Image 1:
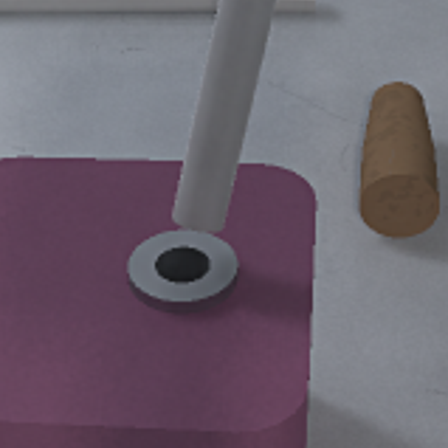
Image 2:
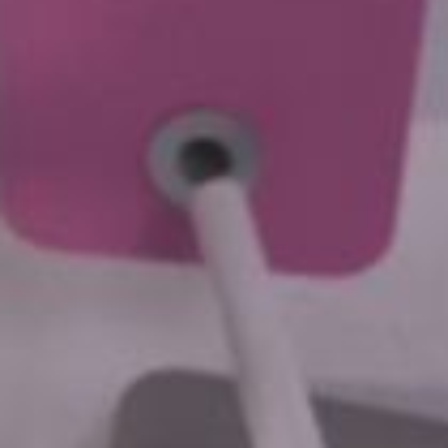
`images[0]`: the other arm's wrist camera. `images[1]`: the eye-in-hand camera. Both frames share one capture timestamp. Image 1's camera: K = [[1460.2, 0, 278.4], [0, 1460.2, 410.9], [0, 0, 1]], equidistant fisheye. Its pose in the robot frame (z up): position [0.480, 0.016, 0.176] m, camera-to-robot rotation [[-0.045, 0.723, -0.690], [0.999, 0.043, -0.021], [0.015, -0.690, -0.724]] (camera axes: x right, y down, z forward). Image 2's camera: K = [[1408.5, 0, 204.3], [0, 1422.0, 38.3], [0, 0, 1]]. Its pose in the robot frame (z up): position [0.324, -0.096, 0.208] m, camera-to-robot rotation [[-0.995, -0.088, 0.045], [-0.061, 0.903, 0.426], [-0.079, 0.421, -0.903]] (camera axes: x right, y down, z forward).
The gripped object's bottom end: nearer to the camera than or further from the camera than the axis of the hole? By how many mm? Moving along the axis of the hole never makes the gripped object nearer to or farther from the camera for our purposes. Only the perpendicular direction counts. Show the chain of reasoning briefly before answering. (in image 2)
Image 2: leading end at (216, 200), hole at (203, 162)
Image 1: leading end at (197, 221), hole at (182, 264)
Let g be the gap along the axis, d the offset away from image 2's camera, and s the offset to the right in image 2
s ≈ 2.4 mm
In image 2 it looks 4.5 mm out along the axis: 0.5 g + 0.86 d - 0.01 s = 4.5
In image 1 it looks 5.7 mm out along the axis: 0.76 g - 0.12 d + 0.64 s = 5.7
Solving: g = 5.8 mm, d = 1.9 mm
Answer: 1.9 mm further
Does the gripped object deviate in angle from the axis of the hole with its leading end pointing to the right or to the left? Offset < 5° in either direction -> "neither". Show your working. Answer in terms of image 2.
Leading end at (216, 200)
30 mm back along its center line: (270, 385)
If it were straight, that would be at (197, 345)
The difference has a component of 79.6 px to the right
At about 9.03 px/mm, that's 79.6 / 9.03 = 8.8 mm
Its tail end leans asin(8.8 / 30) = 17° that way, so its leading end points to the left
Answer: Left
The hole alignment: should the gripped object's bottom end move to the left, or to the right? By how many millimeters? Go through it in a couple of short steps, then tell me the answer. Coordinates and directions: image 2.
Leading end at (216, 200), hole at (203, 162)
Gap along the axis ≈ 5.9 mm
Pushed straight in, it lands at (219, 176)
Its miss has a component of 18.0 px to the right
Scale that way ≈ 7.56 px/mm
Offset = 18.0 / 7.56 = 2.4 mm
Answer: 2.4 mm left
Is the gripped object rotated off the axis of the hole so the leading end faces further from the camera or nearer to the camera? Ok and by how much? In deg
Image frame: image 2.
11° nearer
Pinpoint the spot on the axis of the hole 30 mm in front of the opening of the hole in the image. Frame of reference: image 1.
(176, 79)
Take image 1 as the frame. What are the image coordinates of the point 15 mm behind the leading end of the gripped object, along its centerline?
(221, 117)
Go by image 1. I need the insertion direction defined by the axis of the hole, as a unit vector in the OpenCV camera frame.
[-0.01, 0.69, 0.72]
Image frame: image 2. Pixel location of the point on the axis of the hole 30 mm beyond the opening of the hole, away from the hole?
(182, 296)
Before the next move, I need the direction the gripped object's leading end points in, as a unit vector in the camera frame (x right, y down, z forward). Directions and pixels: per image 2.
[-0.19, -0.60, 0.78]
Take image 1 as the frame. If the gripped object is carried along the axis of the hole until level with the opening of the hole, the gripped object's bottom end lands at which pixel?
(198, 254)
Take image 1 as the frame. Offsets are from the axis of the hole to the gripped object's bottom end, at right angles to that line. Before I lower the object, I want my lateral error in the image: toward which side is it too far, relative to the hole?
The right.
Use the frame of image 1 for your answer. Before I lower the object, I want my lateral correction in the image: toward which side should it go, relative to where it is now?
The left.
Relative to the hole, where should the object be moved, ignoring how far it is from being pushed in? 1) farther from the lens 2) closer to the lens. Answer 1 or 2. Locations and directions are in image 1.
2
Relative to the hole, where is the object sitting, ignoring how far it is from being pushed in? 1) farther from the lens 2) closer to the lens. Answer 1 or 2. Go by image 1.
1
